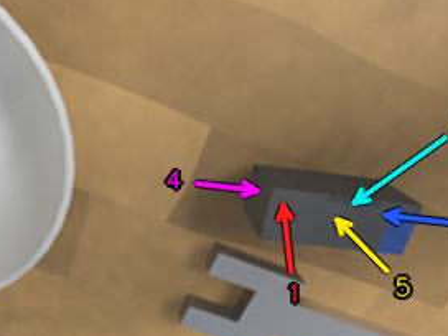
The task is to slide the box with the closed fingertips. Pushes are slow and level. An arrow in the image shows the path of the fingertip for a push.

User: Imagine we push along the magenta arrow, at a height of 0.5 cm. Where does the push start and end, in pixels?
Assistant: From (197, 183) to (256, 190)

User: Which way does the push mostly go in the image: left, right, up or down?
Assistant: right

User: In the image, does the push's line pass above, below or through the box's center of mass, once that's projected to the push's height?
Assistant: Through it

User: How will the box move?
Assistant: It slides along with almost no turn.
